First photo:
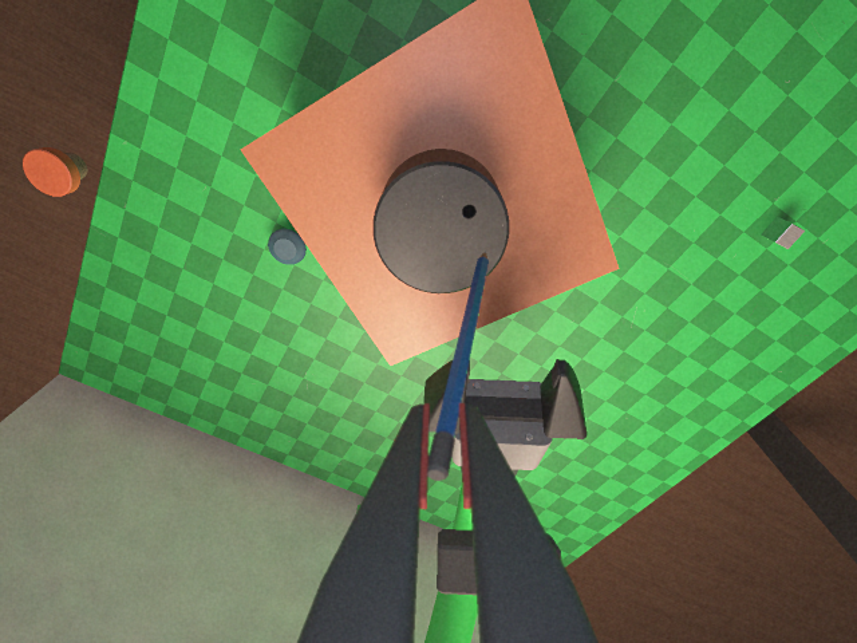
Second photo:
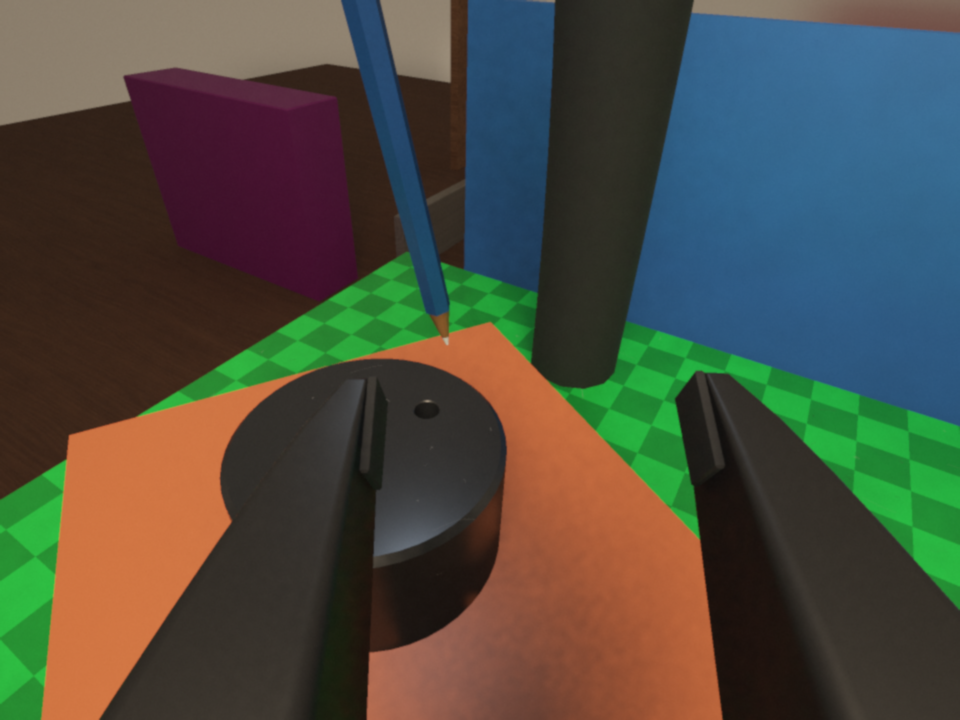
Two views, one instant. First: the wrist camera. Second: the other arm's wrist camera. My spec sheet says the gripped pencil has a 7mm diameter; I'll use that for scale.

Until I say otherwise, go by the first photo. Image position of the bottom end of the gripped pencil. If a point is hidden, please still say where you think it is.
(485, 251)
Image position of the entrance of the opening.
(469, 211)
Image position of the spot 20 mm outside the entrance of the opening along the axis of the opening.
(471, 221)
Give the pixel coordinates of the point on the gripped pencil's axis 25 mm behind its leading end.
(480, 273)
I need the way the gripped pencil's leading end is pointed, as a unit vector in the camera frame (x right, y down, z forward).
[0.20, -0.57, 0.79]
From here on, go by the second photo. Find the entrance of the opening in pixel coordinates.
(426, 409)
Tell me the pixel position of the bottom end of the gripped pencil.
(447, 344)
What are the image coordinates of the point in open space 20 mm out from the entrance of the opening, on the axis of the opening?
(425, 361)
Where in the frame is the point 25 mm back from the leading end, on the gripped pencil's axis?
(428, 268)
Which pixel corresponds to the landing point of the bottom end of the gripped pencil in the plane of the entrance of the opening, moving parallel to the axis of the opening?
(447, 436)
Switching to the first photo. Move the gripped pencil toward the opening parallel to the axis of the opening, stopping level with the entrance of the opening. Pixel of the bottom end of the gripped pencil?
(480, 230)
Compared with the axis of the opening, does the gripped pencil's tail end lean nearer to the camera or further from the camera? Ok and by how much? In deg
2.7° further
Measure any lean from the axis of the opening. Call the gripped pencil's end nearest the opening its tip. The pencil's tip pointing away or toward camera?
toward
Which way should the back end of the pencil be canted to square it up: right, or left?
It should be canted right.
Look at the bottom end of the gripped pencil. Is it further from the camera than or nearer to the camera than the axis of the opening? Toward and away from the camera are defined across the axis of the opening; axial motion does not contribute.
further
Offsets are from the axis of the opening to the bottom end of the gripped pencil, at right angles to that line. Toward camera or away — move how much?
13.6 mm toward the camera.
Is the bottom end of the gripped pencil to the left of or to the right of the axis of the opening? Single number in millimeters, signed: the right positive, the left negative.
+4.2
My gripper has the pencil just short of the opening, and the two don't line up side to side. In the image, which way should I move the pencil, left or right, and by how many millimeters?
Left, 4.2 mm
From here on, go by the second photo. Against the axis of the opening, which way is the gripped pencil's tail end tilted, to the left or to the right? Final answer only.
left
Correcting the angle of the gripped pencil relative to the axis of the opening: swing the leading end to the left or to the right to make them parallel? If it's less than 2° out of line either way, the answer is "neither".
left
